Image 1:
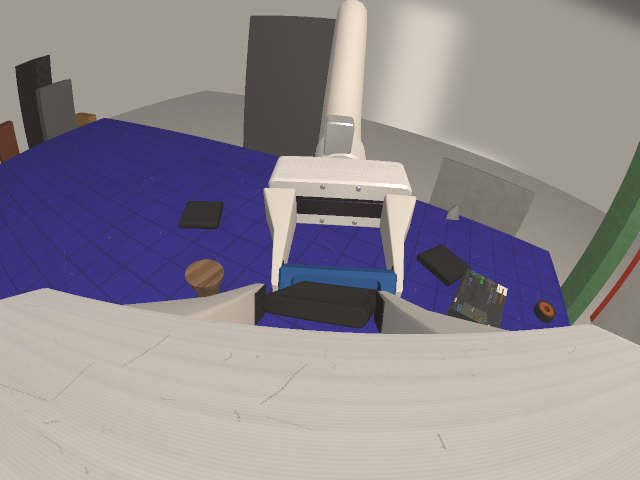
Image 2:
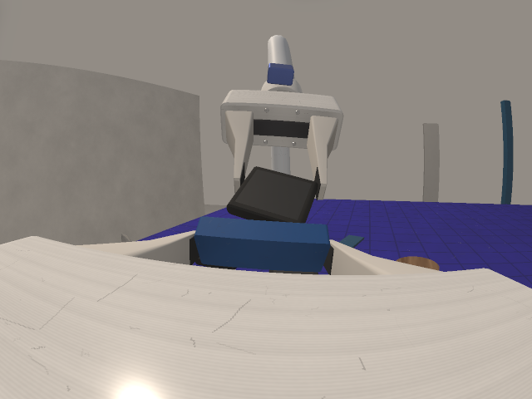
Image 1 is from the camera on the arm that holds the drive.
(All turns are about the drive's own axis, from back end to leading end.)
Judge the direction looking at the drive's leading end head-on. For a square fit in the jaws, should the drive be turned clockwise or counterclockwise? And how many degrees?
0°
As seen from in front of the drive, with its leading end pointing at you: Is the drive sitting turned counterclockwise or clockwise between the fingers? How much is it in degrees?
0°
